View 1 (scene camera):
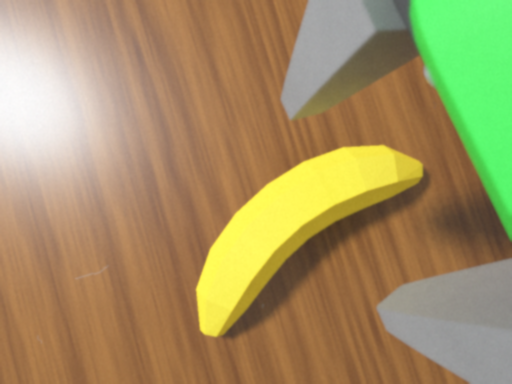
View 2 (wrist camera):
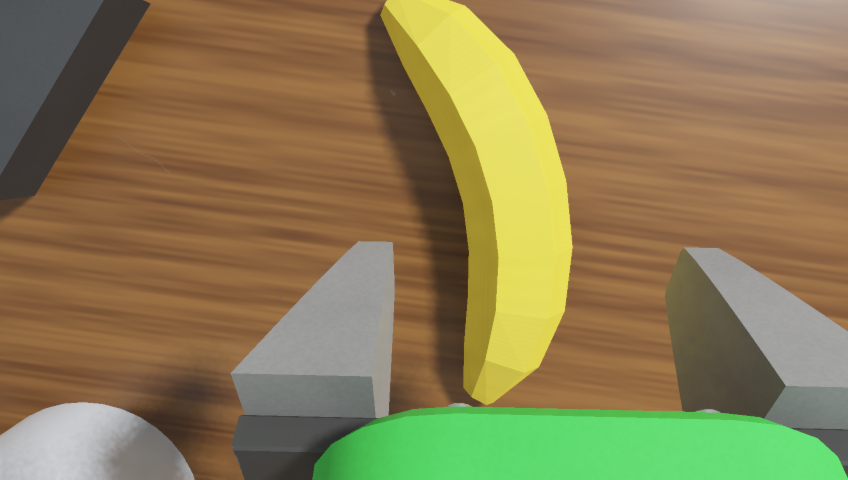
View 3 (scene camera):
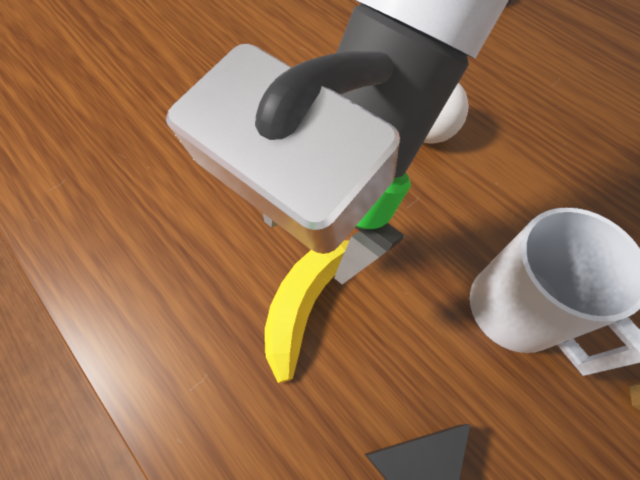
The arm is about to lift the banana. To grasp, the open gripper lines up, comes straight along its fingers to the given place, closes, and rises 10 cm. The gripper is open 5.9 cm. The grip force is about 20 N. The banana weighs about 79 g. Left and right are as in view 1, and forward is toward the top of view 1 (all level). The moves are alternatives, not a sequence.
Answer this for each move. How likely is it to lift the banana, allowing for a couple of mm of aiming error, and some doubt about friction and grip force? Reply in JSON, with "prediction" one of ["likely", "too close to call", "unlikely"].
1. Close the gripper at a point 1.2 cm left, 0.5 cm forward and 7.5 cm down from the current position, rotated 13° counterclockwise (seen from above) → {"prediction": "likely"}
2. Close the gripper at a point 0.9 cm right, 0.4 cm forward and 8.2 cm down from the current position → {"prediction": "likely"}
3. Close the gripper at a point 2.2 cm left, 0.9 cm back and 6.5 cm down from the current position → {"prediction": "too close to call"}
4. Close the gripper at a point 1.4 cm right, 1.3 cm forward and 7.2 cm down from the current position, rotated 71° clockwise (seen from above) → {"prediction": "unlikely"}
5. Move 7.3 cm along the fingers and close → {"prediction": "unlikely"}
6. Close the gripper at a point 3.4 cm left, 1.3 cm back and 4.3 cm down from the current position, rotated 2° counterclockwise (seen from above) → {"prediction": "unlikely"}
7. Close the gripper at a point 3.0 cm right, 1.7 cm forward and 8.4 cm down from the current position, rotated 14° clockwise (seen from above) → {"prediction": "likely"}
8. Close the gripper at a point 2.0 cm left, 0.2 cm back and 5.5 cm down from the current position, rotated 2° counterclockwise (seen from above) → {"prediction": "unlikely"}
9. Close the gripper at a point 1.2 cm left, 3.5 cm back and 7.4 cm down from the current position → {"prediction": "unlikely"}
